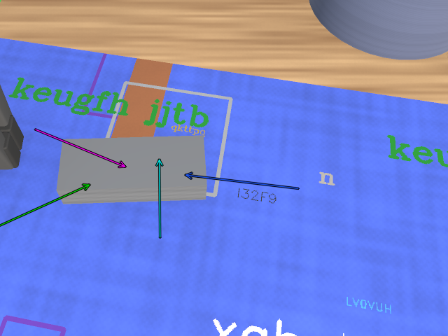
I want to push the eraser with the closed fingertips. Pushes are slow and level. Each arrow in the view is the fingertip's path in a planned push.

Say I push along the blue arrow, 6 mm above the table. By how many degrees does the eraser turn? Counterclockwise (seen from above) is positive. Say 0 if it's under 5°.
0
